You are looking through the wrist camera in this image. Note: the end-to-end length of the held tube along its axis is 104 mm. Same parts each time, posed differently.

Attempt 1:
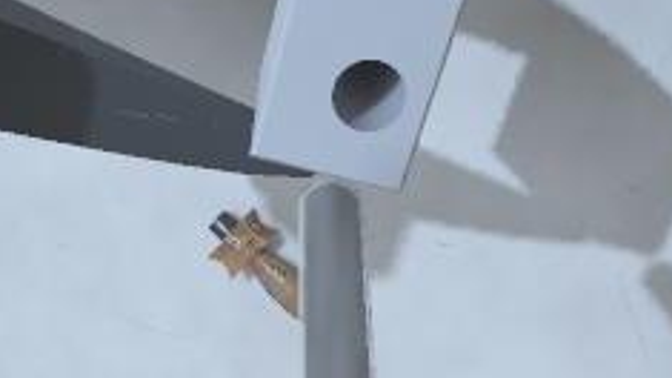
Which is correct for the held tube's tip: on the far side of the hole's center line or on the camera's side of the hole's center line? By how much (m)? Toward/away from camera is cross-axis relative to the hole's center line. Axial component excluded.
far side, 0.011 m
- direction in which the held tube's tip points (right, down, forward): [0.01, -0.68, 0.73]
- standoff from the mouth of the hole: 0.022 m

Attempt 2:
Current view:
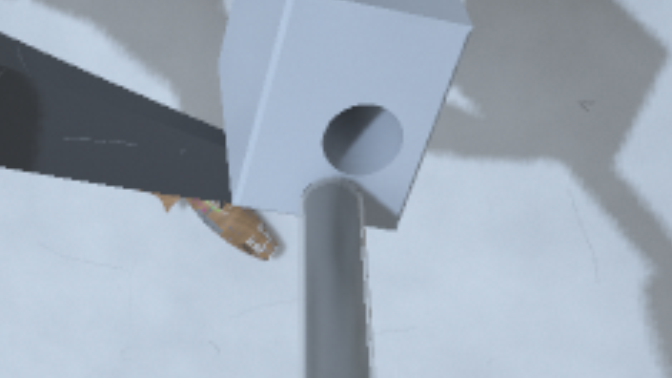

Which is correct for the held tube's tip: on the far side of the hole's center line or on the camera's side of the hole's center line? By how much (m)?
far side, 0.010 m

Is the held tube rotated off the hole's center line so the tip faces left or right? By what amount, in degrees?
right, 5.6 deg
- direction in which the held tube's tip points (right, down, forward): [0.01, -0.68, 0.73]
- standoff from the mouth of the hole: 0.001 m

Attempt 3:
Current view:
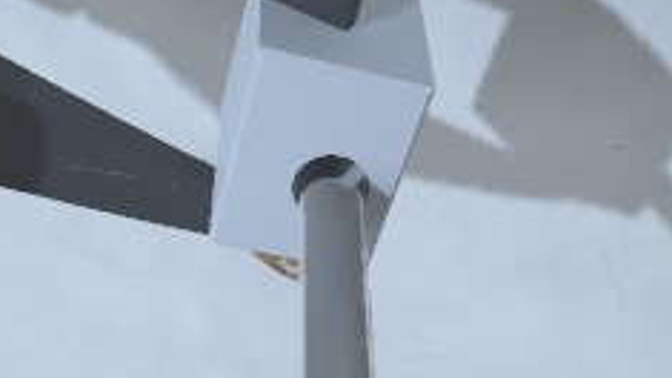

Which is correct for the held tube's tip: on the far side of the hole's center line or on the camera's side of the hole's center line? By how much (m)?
0.000 m

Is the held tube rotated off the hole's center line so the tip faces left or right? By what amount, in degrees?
0.0 deg
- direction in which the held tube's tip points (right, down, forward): [0.01, -0.68, 0.73]
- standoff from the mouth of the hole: 0.004 m

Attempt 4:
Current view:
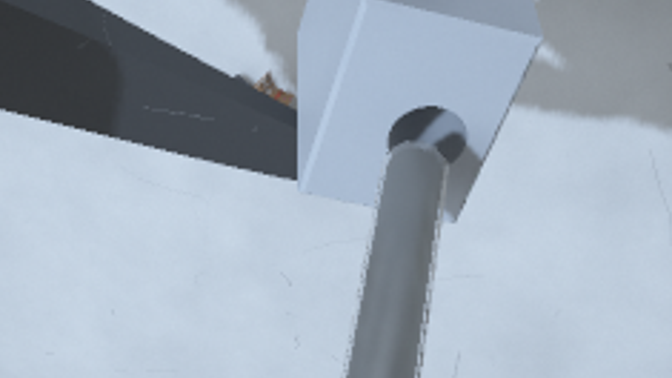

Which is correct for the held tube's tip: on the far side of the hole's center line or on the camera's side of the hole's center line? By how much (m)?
camera's side, 0.001 m

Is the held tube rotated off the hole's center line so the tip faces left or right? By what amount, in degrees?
right, 9.9 deg
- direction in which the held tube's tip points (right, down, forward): [0.18, -0.75, 0.64]
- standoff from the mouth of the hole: 0.007 m

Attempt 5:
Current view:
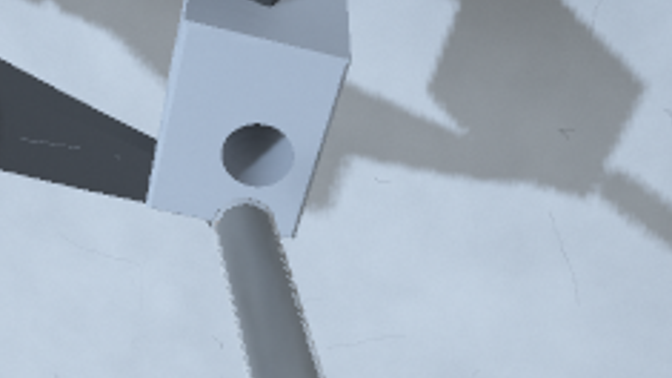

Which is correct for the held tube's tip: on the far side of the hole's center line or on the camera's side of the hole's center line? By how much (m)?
far side, 0.001 m

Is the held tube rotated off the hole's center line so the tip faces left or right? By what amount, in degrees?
left, 10.5 deg
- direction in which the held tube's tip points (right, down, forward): [-0.18, -0.63, 0.75]
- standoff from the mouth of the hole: 0.021 m

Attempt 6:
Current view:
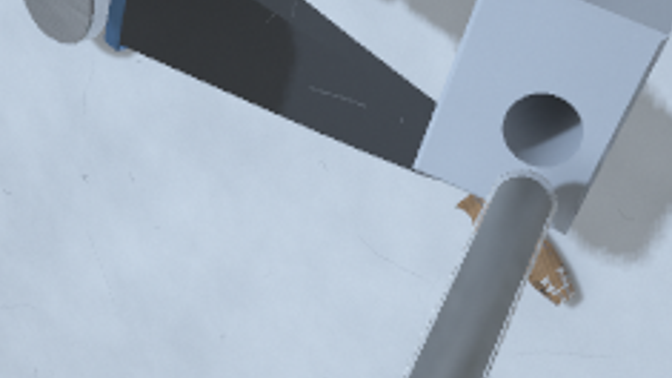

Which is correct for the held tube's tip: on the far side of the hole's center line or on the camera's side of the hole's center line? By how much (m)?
far side, 0.006 m

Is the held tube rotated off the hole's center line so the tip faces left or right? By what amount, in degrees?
right, 0.3 deg
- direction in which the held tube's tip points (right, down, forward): [0.39, -0.67, 0.63]
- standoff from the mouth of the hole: 0.011 m

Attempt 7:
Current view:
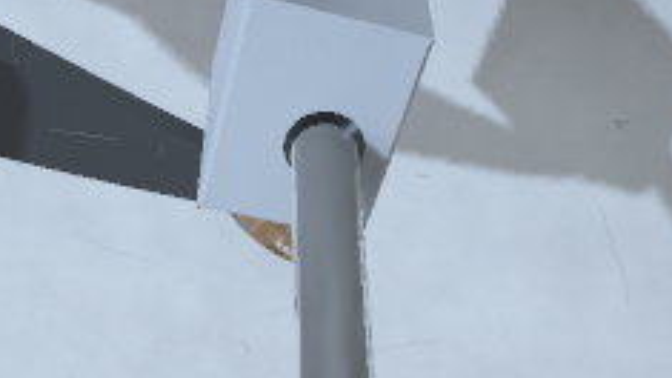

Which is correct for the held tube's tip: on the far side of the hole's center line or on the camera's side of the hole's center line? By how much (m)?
0.000 m

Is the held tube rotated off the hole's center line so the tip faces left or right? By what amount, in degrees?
left, 0.7 deg
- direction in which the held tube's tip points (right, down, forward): [-0.01, -0.78, 0.62]
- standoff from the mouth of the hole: 0.001 m

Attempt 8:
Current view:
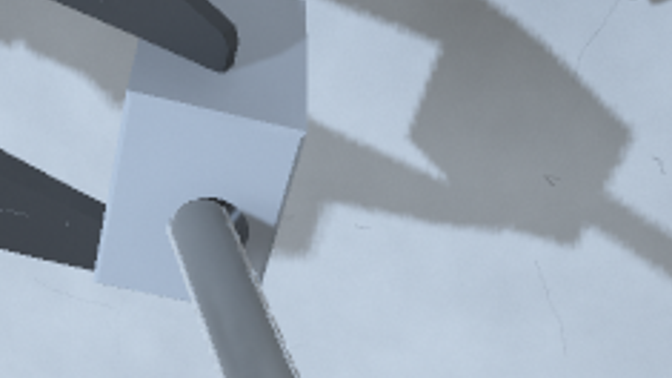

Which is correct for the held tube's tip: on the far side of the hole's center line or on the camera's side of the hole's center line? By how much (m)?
camera's side, 0.002 m

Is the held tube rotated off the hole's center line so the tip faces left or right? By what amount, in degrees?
left, 15.8 deg
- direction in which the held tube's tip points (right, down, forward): [-0.27, -0.63, 0.73]
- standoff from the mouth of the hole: 0.002 m
